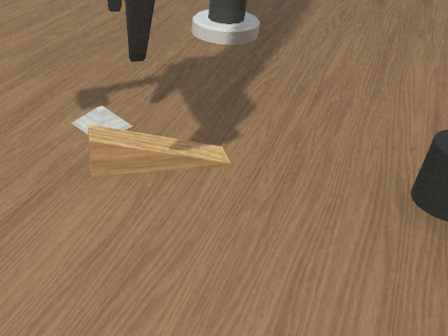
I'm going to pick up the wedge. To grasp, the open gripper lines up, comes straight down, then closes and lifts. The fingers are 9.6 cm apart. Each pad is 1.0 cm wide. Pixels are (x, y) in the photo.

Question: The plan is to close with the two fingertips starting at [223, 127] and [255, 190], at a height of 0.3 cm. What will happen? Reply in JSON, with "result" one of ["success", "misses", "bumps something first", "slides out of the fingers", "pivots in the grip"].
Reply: {"result": "misses"}
